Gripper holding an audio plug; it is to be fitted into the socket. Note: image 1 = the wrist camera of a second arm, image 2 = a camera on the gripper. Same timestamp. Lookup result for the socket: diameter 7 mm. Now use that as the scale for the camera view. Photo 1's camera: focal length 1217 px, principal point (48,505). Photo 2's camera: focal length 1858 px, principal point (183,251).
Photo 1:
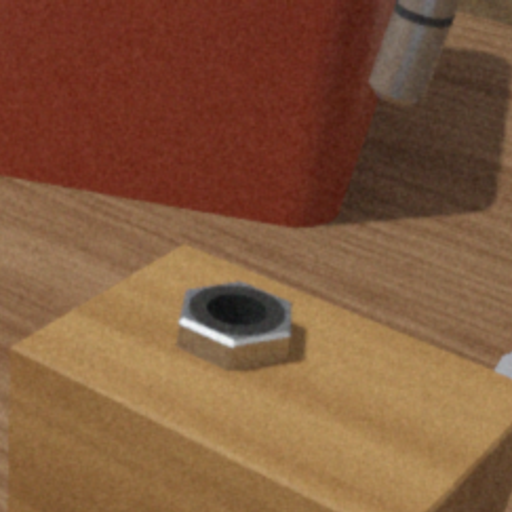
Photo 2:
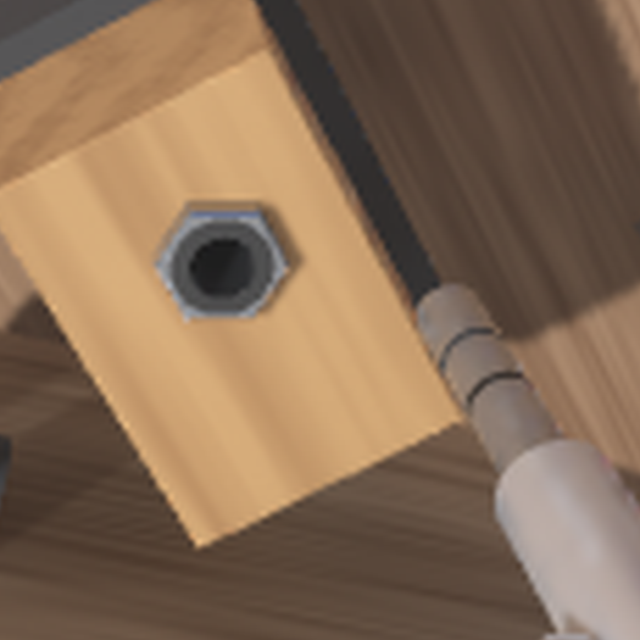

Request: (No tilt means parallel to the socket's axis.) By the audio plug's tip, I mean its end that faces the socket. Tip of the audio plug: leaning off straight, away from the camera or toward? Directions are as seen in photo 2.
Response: Toward

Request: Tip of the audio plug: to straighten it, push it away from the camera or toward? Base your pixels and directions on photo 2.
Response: Away

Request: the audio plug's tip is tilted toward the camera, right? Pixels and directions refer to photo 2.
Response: yes

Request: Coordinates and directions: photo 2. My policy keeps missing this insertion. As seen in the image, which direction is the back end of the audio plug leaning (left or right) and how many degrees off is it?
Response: Right, 3 degrees

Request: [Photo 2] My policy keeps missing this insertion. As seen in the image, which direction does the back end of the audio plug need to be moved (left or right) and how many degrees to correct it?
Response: Left, 3 degrees

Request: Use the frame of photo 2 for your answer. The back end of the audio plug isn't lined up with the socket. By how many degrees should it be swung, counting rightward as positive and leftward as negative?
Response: -3°

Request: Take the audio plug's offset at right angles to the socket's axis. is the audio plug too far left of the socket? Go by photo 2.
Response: no

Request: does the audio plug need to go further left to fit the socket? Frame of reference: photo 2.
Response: yes
